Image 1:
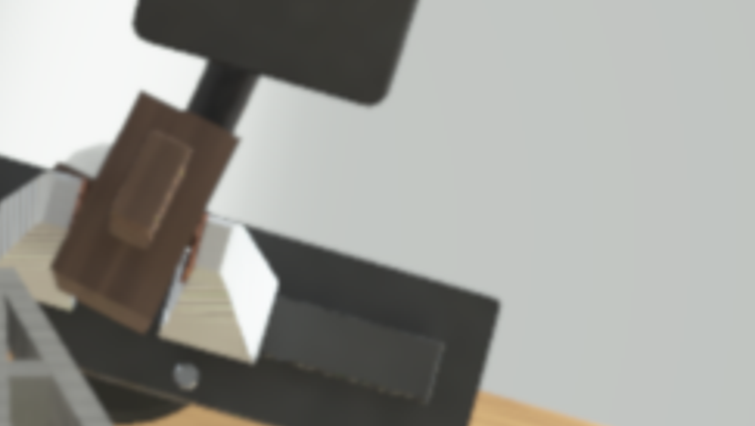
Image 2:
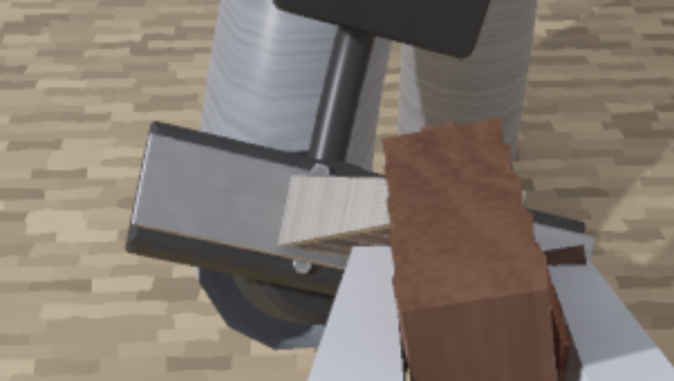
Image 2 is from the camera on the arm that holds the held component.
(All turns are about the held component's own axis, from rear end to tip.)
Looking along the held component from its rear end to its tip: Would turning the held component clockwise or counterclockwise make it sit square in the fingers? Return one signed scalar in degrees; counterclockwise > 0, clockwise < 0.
-10.5

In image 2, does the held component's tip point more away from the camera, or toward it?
Away
